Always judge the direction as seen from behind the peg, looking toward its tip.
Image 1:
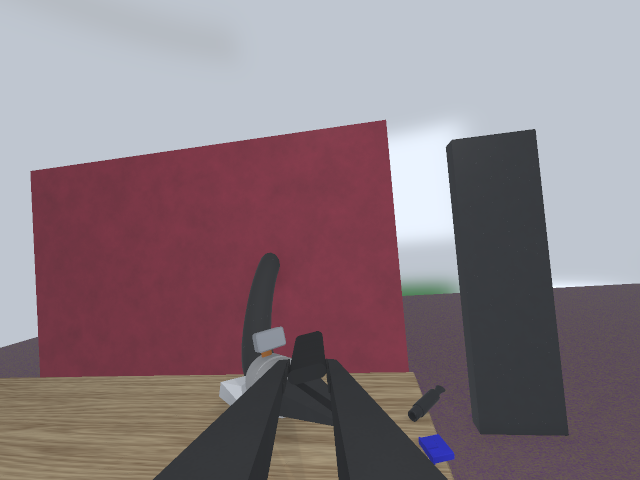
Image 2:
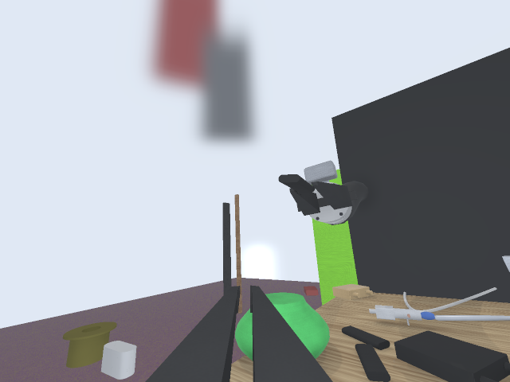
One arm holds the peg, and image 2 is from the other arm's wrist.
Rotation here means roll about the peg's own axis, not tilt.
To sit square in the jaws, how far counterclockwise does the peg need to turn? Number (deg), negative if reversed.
-13.8
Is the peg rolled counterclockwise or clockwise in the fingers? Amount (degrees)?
counterclockwise, 13.8°
